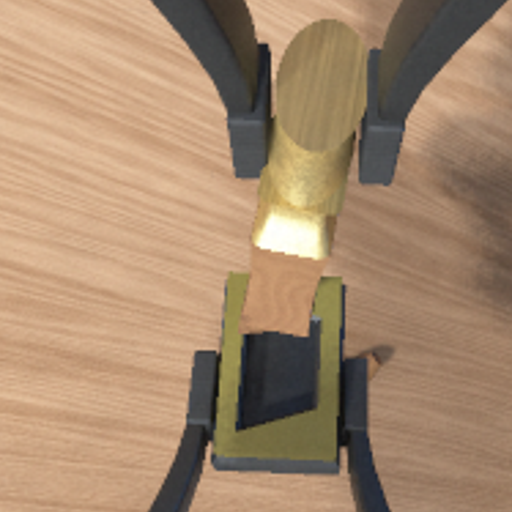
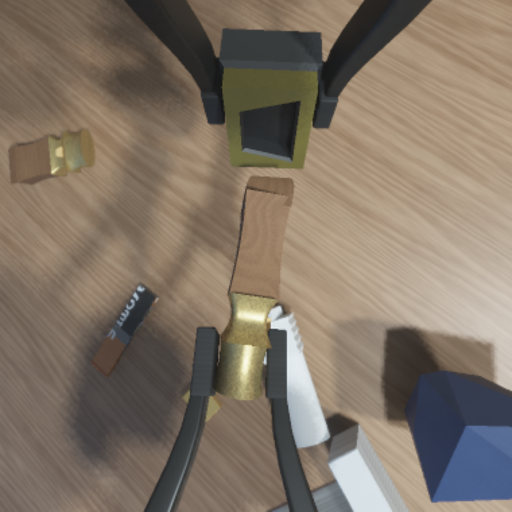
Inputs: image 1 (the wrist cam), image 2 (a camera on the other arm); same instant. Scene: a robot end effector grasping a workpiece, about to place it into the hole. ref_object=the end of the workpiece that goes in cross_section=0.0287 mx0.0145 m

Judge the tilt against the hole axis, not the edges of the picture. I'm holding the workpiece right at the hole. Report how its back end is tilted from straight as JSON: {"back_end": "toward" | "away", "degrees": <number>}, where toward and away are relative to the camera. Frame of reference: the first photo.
{"back_end": "away", "degrees": 11}

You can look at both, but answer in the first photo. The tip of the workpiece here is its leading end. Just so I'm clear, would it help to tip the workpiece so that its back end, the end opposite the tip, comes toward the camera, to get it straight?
Yes

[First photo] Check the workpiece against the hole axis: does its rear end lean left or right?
Right

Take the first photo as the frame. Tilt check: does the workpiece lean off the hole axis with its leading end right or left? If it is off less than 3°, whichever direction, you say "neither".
Left

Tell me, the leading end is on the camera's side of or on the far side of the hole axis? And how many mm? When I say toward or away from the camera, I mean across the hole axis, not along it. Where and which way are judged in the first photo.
12.9 mm to the far side

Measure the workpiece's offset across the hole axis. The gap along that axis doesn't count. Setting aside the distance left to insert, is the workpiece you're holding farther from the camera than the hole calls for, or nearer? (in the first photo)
Farther

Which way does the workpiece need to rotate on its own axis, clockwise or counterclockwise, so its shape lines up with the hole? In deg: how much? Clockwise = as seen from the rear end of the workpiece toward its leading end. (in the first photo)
7° counterclockwise

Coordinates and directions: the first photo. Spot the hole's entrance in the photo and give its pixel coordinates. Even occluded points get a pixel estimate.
(280, 360)

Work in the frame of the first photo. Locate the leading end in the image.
(281, 289)

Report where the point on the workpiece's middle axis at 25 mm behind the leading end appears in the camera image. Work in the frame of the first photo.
(294, 225)

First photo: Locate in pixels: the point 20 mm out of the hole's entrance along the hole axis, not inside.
(278, 336)

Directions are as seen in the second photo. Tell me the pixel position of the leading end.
(267, 186)

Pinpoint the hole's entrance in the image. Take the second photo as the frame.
(268, 133)

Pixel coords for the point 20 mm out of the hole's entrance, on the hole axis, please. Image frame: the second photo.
(266, 186)

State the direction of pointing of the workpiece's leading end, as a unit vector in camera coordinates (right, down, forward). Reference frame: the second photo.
[0.14, -0.95, 0.29]

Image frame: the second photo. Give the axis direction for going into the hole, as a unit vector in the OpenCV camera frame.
[0.03, -0.88, 0.48]

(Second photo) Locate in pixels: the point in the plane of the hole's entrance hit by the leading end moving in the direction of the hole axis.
(268, 155)

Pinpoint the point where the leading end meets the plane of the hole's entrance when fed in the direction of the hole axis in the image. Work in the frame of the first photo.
(282, 307)

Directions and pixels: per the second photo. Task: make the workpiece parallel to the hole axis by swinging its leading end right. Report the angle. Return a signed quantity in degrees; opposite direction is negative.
-6

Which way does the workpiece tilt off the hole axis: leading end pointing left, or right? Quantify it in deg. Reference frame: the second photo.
6° right
